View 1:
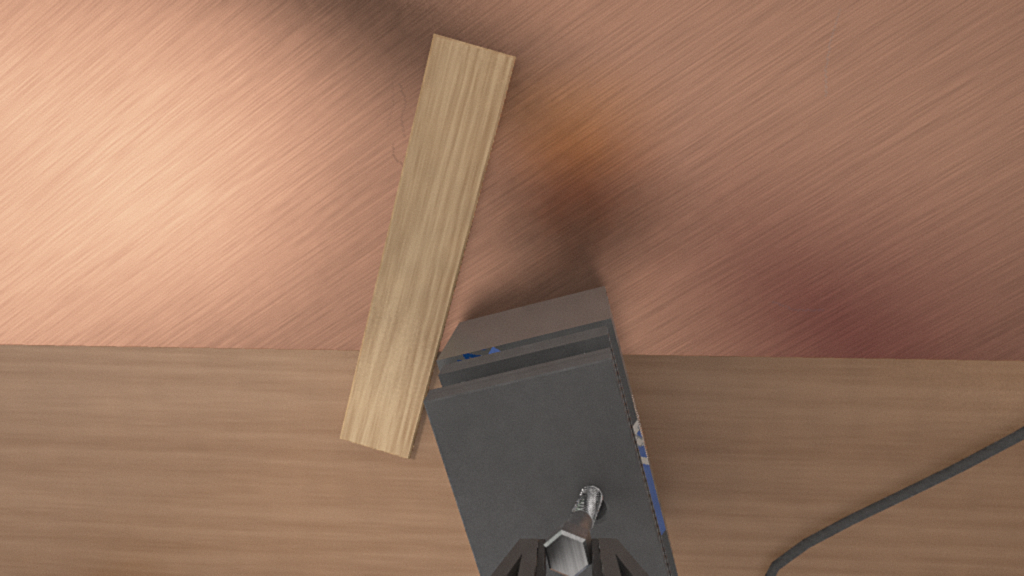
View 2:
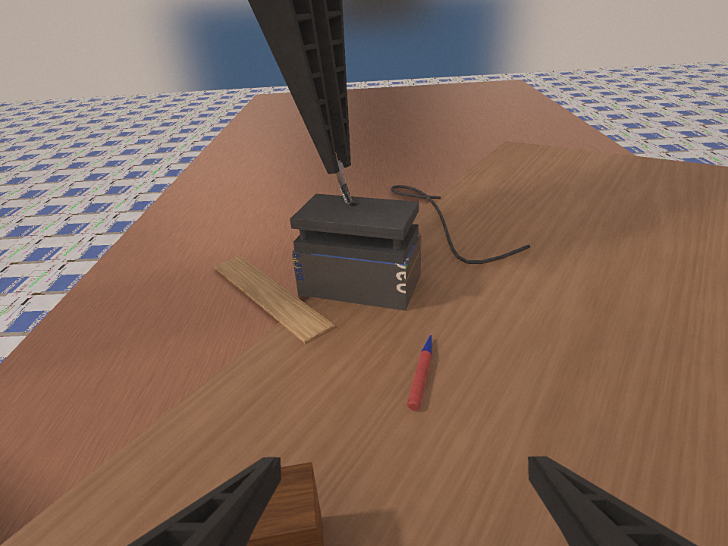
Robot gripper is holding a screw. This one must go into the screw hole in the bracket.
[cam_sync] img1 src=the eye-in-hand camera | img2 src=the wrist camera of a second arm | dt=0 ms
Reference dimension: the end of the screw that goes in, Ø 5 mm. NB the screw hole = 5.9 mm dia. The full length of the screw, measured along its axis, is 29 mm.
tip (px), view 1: x=591, y=496
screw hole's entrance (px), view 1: x=593, y=510
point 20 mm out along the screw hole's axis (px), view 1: x=596, y=567
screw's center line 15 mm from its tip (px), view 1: x=579, y=524
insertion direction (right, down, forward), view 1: [0.09, -0.23, 0.97]
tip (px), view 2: x=349, y=202
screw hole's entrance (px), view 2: x=354, y=203
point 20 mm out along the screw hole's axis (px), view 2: x=352, y=175
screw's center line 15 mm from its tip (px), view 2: x=342, y=182
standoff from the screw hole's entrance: 0.7 mm
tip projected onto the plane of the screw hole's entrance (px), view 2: x=349, y=203
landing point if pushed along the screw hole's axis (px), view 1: x=591, y=494
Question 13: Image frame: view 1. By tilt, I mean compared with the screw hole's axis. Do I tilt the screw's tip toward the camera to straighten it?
Yes.
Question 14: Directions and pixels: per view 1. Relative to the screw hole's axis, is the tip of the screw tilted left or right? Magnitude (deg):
right, 9.8 deg
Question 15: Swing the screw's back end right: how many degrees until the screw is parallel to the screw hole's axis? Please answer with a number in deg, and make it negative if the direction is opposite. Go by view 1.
9.8
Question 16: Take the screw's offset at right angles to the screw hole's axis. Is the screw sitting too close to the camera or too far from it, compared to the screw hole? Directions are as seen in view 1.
Too close
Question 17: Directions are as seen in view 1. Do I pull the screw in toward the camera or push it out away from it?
Push it out away from the camera, 3.8 mm.
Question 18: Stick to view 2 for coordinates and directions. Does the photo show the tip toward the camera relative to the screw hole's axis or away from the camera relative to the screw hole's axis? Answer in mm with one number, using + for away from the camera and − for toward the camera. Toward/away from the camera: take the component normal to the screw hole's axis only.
1.9
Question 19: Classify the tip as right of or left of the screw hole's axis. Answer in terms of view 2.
left
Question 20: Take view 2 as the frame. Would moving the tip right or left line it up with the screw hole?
right
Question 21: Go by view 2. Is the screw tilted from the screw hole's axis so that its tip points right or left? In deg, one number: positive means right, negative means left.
13.3
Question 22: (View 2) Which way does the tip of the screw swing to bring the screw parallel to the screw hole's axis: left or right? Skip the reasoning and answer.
left
